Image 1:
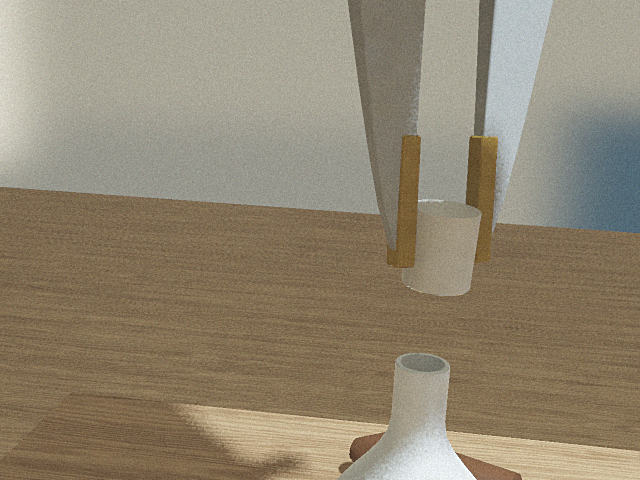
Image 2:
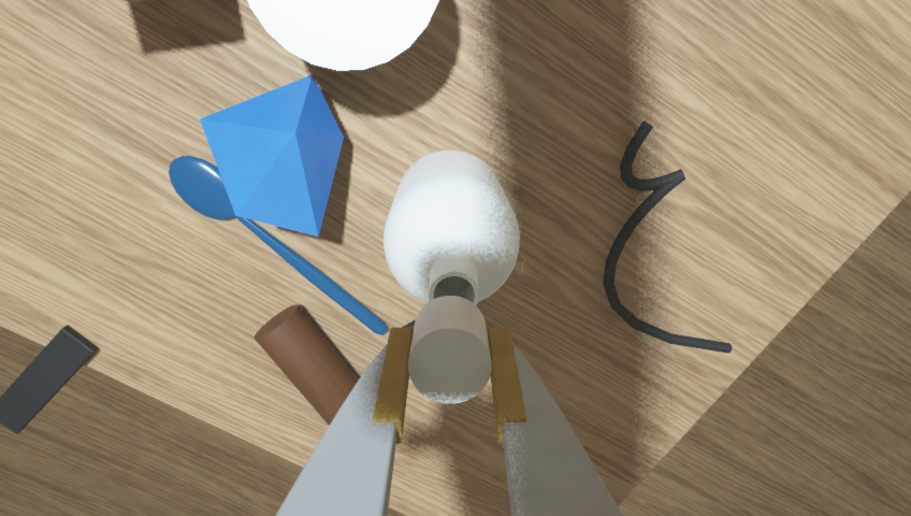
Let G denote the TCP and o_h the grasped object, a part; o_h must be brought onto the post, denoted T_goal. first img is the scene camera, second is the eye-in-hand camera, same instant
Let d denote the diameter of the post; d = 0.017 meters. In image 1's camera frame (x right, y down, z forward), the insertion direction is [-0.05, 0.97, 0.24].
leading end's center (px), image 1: (435, 283)
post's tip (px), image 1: (422, 362)
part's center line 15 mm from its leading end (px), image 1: (441, 236)
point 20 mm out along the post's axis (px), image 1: (427, 301)
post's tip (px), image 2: (454, 295)
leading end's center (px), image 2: (450, 328)
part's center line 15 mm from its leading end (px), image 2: (450, 351)
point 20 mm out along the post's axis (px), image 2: (455, 322)
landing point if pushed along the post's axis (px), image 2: (449, 293)
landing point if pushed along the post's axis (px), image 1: (428, 362)
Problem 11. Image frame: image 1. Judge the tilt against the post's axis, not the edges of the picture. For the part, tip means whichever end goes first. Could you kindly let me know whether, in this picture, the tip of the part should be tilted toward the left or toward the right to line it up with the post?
The tip should be tilted toward the right.
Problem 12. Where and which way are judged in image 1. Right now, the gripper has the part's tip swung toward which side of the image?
Left
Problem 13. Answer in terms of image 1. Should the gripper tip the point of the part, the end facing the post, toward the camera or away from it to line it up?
Toward the camera
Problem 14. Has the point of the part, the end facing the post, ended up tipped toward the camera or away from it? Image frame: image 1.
Away from it
